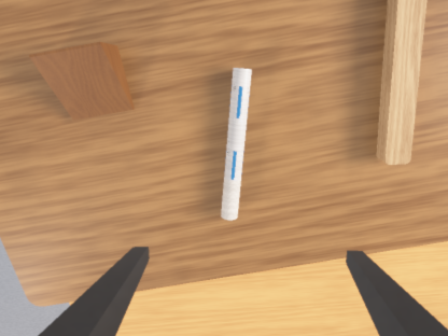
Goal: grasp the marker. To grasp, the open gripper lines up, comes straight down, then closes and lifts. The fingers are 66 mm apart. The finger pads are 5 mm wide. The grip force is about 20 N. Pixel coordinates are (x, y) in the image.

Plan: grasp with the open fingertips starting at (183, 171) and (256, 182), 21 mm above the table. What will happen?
The fingers miss it, and close on air.
